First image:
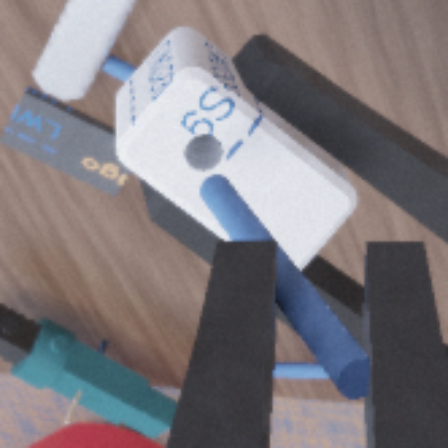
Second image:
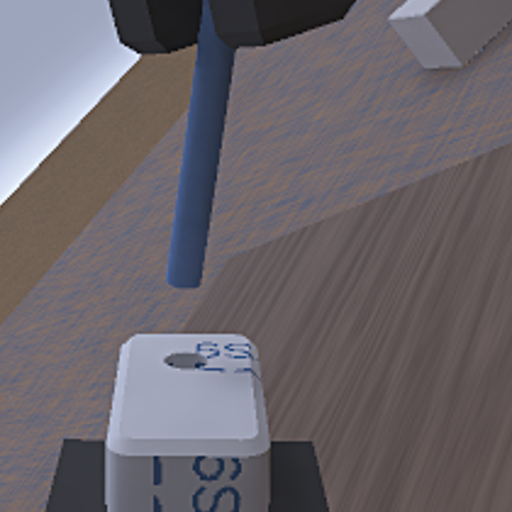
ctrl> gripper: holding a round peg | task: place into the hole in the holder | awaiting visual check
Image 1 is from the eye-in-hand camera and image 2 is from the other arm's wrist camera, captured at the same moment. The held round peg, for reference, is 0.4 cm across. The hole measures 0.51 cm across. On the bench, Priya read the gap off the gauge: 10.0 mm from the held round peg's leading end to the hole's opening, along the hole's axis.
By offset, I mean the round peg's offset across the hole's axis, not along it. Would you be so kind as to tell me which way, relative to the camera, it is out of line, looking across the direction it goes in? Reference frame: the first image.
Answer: Away from the camera
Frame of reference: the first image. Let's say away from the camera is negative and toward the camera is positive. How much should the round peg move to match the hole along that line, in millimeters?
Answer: +1.3 mm
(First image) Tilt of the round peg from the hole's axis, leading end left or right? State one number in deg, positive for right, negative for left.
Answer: -11.1
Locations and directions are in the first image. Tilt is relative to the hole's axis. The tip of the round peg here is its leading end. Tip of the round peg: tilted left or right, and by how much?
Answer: Left by 11.1°
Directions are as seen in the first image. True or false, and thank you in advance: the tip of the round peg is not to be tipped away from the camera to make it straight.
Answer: False
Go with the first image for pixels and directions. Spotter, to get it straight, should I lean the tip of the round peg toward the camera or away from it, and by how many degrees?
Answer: Away from the camera, 2.7°
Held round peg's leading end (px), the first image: (215, 189)
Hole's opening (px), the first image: (204, 153)
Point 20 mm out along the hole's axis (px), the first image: (215, 211)
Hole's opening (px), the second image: (186, 360)
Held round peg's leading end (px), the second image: (183, 280)
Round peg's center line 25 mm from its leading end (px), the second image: (213, 69)
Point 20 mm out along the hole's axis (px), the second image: (188, 191)
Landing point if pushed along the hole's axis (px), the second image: (182, 364)
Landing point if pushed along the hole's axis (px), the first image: (209, 161)
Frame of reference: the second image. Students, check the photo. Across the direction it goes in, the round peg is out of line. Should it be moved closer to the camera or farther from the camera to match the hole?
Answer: Farther
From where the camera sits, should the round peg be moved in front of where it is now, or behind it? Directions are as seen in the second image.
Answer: behind
